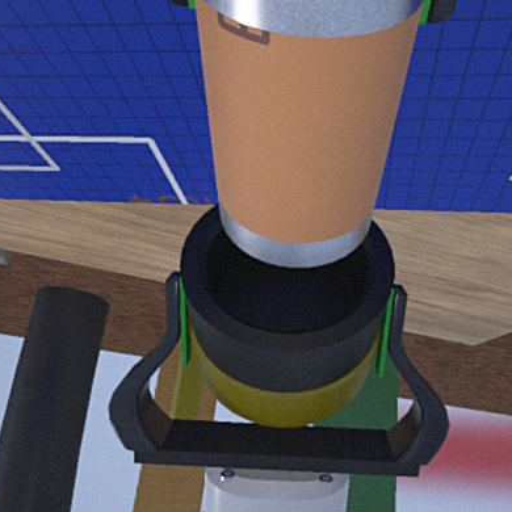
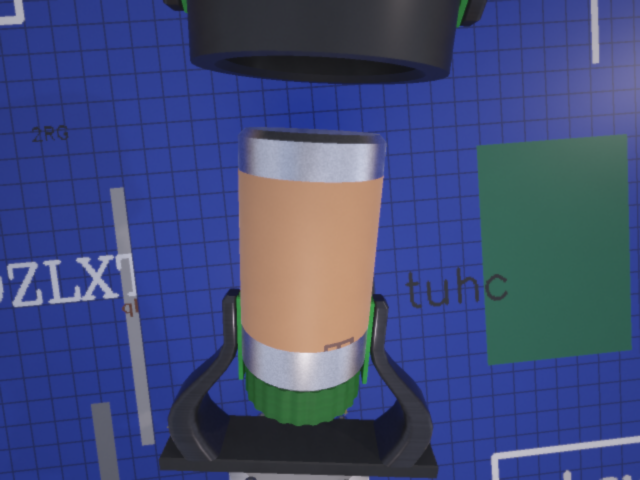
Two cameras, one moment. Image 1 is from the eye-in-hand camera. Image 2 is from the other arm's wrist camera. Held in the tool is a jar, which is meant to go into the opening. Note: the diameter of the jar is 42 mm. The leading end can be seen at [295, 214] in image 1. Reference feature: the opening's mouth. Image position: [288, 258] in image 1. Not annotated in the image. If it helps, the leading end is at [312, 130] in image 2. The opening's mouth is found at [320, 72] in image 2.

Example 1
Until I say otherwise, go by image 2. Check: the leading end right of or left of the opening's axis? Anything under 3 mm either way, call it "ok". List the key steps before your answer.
Leading end at [312, 130], opening at [320, 72]
Gap along the axis ≈ 14.9 mm
Pushed straight in, it lands at [315, 73]
Its miss has a component of 5.2 px left
Scale that way ≈ 3.73 px/mm
Offset = 5.2 / 3.73 = 1.4 mm
So: ok

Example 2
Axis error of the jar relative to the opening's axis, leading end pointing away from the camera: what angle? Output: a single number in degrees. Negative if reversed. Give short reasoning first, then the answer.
If it were straight, the jar would be seen about 92° from end-on
It's seen about 92° from end-on
Its back end leans 92 - 92 = 0°
So: 0

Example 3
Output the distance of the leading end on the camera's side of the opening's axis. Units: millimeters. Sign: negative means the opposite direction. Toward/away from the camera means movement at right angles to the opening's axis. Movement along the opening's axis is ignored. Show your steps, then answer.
Image 2: leading end at [312, 130], opening at [320, 72]
Image 1: leading end at [295, 214], opening at [288, 258]
Let g be the gap along the axis, d the offset away from image 2's camera, and s the offset to the right in image 2
s ≈ -1.4 mm
In image 2 it looks 15.2 mm out along the axis: 0.99 g + 0.1 d = 15.2
In image 1 it looks 12.4 mm out along the axis: 0.65 g + 0.76 d + 0.02 s = 12.4
Solving: g = 15.0 mm, d = 3.5 mm
So: -3.5

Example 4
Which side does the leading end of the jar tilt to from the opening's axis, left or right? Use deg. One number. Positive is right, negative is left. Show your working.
Leading end at [312, 130]
50 mm back along its center line: [306, 290]
If it were straight, that would be at [306, 290]
The difference has a component of 0.4 px left
At about 3.06 px/mm, that's 0.4 / 3.06 = 0.1 mm
Its back end leans asin(0.1 / 50) = 0° that way
So: 0
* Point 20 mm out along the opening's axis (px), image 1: [290, 209]
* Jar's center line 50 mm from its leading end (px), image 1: [306, 30]
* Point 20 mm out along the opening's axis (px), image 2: [317, 150]
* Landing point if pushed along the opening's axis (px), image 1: [293, 249]
